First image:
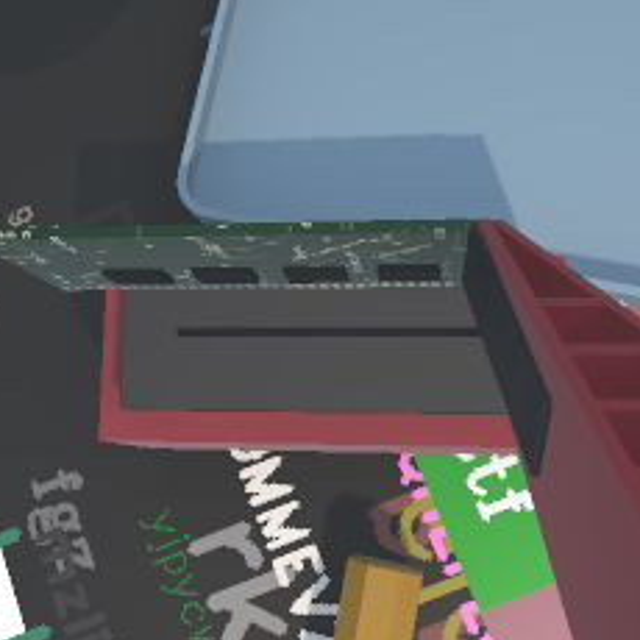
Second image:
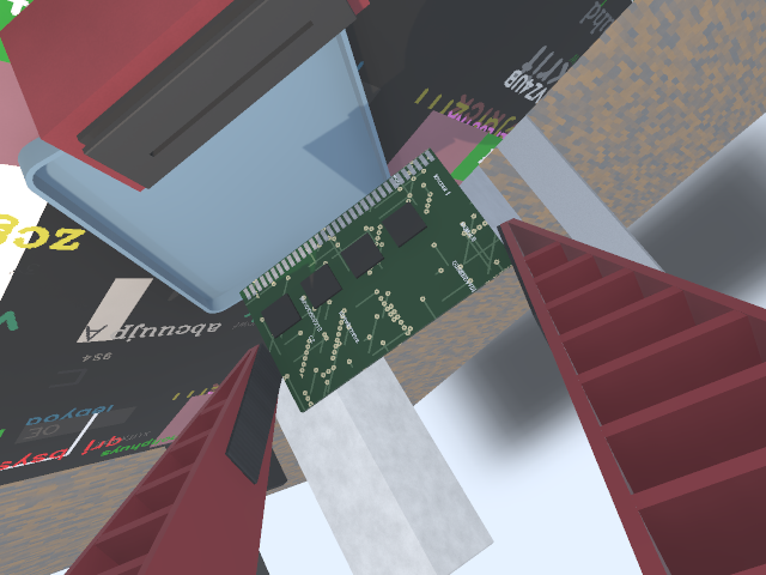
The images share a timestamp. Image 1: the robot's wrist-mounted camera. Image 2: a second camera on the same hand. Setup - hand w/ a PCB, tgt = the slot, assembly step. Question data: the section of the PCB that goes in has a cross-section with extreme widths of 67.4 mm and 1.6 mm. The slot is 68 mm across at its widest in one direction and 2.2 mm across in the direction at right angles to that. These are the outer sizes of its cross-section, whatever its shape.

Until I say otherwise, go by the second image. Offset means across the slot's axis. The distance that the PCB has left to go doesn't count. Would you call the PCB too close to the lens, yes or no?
Yes
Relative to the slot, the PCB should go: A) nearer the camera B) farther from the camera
B
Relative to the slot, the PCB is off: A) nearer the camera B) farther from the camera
A
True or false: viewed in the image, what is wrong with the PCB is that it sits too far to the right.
True
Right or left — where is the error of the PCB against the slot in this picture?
Right
